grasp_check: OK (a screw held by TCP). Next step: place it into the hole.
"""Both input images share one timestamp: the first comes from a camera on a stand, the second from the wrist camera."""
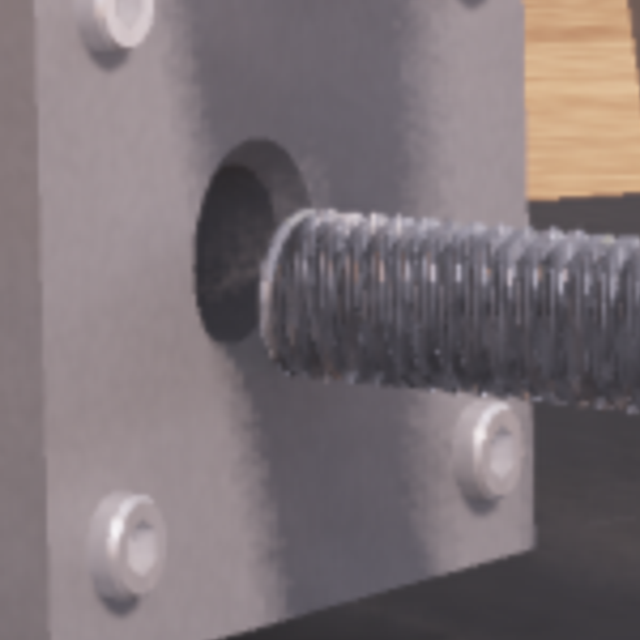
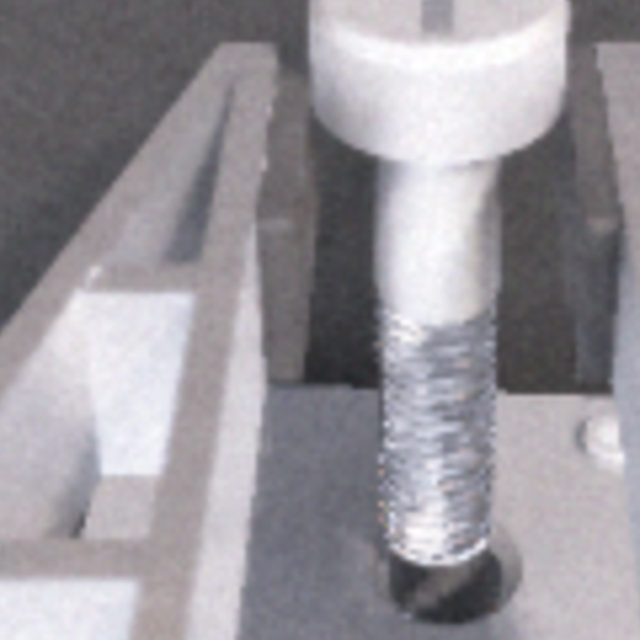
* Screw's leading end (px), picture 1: (297,292)
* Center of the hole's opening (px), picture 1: (255,255)
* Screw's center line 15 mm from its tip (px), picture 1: (590,320)
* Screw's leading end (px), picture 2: (437,526)
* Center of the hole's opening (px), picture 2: (445,563)
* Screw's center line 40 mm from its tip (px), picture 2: (438,26)
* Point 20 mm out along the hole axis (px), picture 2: (455,344)
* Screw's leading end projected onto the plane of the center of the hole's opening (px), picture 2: (436,545)
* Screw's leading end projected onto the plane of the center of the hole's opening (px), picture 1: (263,290)
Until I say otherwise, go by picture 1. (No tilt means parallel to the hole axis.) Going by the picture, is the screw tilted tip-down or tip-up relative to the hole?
tip-up
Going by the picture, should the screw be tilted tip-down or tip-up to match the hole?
tip-down
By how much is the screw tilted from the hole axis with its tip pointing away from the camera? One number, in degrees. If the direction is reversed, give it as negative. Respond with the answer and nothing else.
-2
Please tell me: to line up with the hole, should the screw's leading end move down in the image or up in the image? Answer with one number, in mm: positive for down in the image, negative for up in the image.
-2
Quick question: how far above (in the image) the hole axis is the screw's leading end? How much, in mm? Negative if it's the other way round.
-2
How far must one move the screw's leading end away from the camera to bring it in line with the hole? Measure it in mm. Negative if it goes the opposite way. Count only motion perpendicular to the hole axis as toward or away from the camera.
-1
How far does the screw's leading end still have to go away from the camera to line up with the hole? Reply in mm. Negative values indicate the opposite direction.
-1
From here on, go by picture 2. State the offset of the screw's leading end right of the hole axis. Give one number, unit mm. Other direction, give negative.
-1
